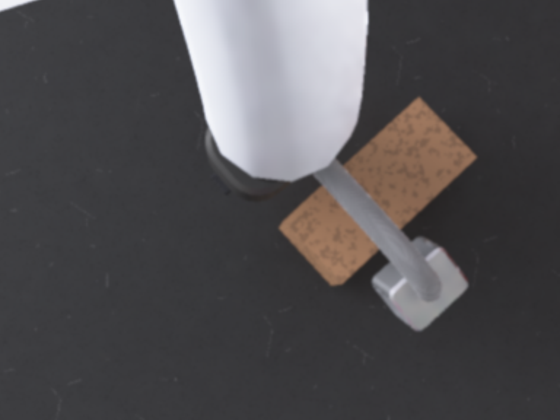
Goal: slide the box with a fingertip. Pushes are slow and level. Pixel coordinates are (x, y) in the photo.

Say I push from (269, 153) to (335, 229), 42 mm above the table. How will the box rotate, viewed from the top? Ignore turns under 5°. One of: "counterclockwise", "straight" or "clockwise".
counterclockwise
